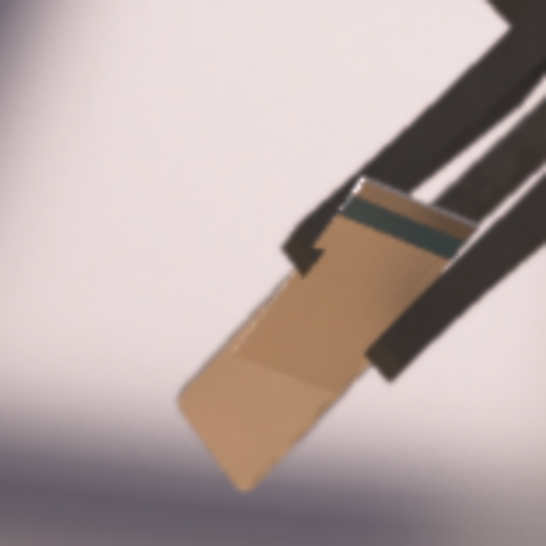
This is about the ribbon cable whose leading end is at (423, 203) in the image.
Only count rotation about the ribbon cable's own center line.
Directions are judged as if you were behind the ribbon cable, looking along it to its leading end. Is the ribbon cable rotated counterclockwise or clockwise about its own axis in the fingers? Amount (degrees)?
clockwise, 31 deg
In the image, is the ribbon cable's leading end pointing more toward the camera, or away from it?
toward
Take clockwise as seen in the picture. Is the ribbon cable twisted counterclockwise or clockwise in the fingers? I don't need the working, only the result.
counterclockwise
